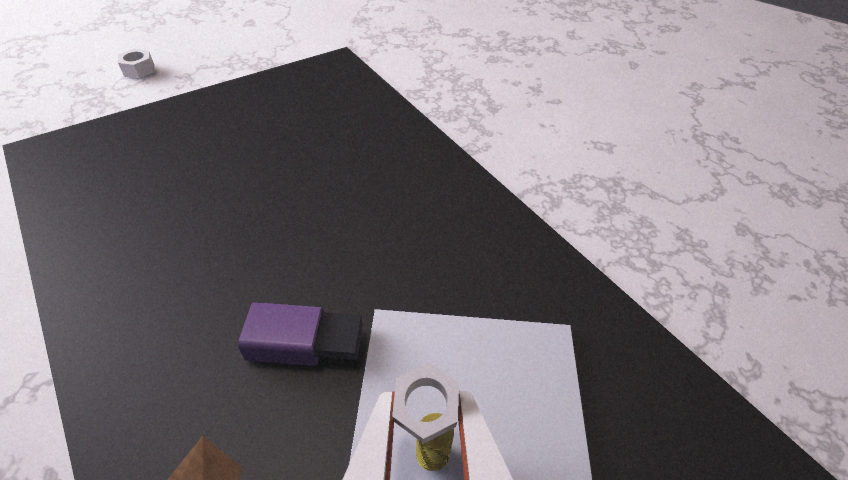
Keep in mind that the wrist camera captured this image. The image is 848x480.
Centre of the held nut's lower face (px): (426, 406)
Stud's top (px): (435, 430)
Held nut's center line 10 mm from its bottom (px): (426, 399)
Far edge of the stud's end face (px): (437, 412)
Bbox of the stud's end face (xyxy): [417, 412, 453, 448]
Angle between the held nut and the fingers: 50°
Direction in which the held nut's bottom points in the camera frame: [0.01, 0.50, 0.87]
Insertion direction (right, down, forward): [-0.03, 0.66, 0.75]
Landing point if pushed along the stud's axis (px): (425, 413)
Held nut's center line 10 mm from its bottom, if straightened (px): (427, 392)
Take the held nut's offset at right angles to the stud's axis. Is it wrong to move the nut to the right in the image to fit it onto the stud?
No
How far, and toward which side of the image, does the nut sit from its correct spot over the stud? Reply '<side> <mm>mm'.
left 4mm
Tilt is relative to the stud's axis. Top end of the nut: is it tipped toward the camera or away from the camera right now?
toward
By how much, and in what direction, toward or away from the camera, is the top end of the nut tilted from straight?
12° toward the camera
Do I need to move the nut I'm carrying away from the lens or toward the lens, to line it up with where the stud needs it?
I need to move it toward the lens.
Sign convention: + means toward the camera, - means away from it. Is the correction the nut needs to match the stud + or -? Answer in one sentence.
The correction is +.
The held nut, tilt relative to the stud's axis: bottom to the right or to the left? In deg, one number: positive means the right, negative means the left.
1
